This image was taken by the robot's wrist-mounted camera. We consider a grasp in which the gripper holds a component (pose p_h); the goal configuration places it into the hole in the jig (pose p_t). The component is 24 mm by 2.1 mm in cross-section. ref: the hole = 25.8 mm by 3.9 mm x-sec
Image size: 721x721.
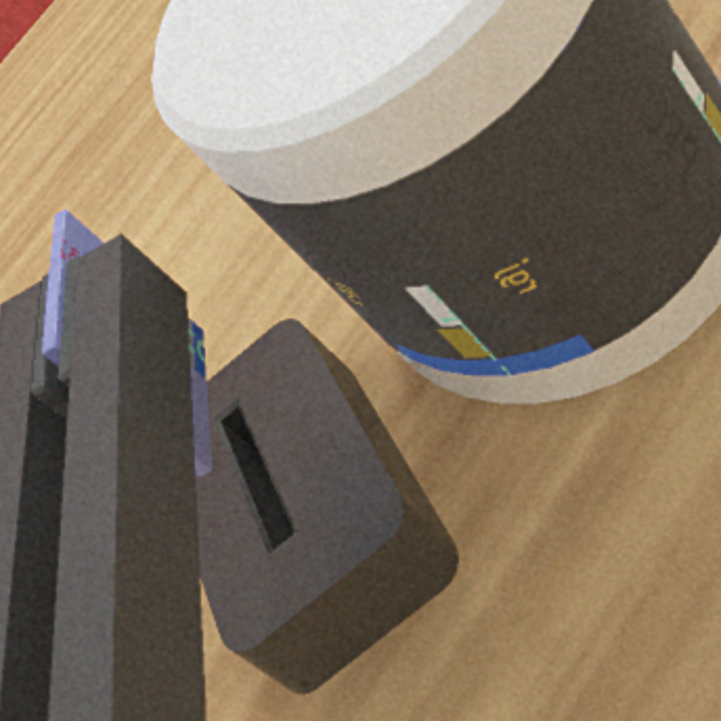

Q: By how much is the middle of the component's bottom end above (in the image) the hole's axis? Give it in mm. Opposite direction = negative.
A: 3.3

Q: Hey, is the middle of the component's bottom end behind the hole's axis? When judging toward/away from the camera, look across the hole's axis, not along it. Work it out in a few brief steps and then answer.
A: Leading end at (202, 399), hole at (252, 470)
Gap along the axis ≈ 16.9 mm
Pushed straight in, it lands at (271, 457)
Its miss has a component of 7.4 px toward the viewer
Scale that way ≈ 4.93 px/mm
Offset = 7.4 / 4.93 = 1.5 mm
So: no

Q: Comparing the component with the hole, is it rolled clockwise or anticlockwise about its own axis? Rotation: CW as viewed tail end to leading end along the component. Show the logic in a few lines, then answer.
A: Across its leading end, its midline runs from (196, 402) to (208, 396)
Matched to the hole, that would run from (197, 404) to (208, 395)
So it's rolled about 17° clockwise
So: clockwise

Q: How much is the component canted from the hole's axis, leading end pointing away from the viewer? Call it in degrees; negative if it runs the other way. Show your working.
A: Leading end at (202, 399)
30 mm back along its center line: (63, 284)
If it were straight, that would be at (63, 284)
The difference has a component of 0.0 px away from the viewer
At about 4.04 px/mm, that's 0.0 / 4.04 = 0.0 mm
Its tail end leans asin(0.0 / 30) = 0° that way
So: 0

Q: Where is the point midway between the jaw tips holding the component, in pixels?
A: (93, 292)

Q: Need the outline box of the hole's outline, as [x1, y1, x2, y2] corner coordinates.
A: [217, 403, 292, 547]
